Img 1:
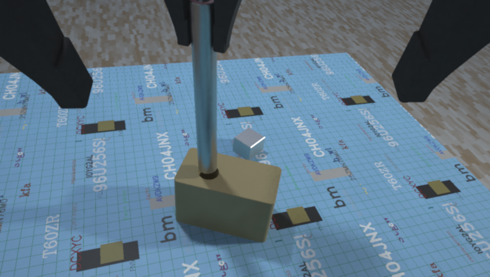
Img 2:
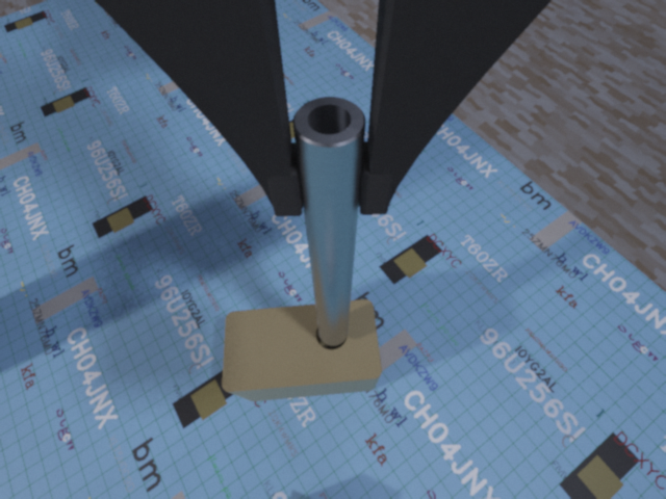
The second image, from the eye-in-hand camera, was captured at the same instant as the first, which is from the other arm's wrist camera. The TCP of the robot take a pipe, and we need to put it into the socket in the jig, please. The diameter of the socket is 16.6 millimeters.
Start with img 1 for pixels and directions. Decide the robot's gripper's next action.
Swing the pipe's top 3° right and 3° away from the camera, pivoting on its tip. Move the pipe 1.0 mm right. Then slide it straight in.
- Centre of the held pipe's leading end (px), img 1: (207, 166)
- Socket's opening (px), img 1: (208, 172)
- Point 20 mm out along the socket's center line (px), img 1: (209, 153)
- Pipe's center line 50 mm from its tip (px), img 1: (206, 118)
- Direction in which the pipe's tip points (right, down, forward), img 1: [-0.05, 0.73, 0.68]
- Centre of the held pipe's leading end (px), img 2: (333, 331)
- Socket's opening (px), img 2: (331, 333)
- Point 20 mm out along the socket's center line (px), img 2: (329, 323)
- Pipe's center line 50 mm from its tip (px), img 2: (332, 290)
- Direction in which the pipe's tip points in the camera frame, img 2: [0.01, 0.51, 0.86]
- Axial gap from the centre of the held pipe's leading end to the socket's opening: 5.6 mm
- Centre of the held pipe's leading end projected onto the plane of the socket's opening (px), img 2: (333, 334)
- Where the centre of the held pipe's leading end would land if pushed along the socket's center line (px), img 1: (207, 171)
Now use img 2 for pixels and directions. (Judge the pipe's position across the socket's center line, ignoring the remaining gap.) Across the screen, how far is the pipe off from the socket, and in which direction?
1.1 mm to the right
